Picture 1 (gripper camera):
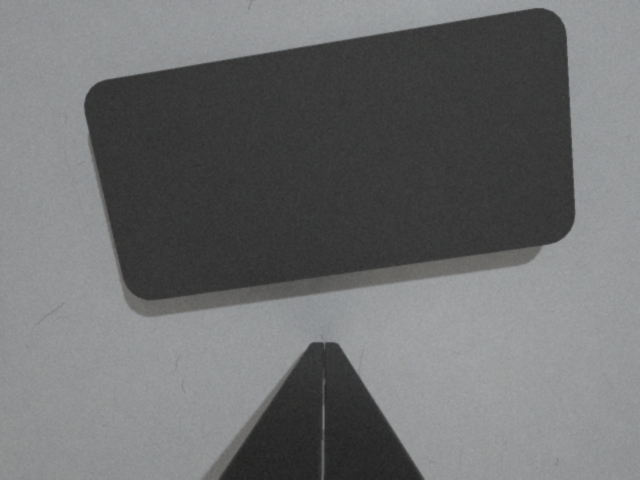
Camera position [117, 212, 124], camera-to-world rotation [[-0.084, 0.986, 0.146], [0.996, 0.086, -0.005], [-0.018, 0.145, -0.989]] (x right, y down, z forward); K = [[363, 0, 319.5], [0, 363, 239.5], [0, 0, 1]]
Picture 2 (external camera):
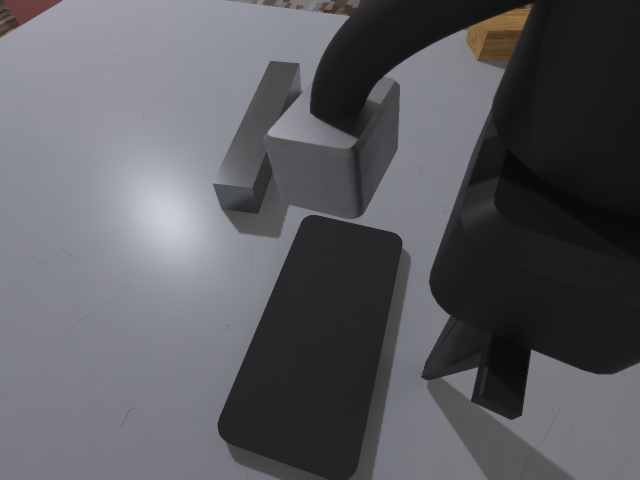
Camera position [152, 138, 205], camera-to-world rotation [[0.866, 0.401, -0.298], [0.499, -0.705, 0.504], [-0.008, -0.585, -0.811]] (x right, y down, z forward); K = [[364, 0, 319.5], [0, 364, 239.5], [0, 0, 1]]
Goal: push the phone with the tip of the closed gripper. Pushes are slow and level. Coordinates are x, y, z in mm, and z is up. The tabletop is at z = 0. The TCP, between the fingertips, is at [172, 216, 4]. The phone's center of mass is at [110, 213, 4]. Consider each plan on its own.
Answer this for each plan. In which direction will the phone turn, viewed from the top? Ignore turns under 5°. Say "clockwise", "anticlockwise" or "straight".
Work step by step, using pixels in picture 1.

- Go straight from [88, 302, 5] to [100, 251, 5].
Center of mass: [331, 164]
Path: [621, 117] to [454, 143]
Looking along the push, its line passes 1 mm right of the center of mass.
That leaves almost no lever to turn it.
Answer: straight

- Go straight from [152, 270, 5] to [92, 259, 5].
Center of mass: [331, 164]
Path: [487, 306] to [481, 120]
Looking along the push, its line passes 48 mm right of the center of mass.
Pushing on the right turns it counterclockwise.
Answer: anticlockwise

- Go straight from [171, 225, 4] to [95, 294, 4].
Center of mass: [331, 164]
Path: [349, 347] to [592, 140]
Looking along the push, its line passes 50 mm right of the center of mass.
Pushing on the right turns it counterclockwise.
Answer: anticlockwise

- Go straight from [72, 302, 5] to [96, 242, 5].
Center of mass: [331, 164]
Path: [633, 62] to [427, 129]
Looking along the push, its line passes 1 mm right of the center of mass.
That leaves almost no lever to turn it.
Answer: straight
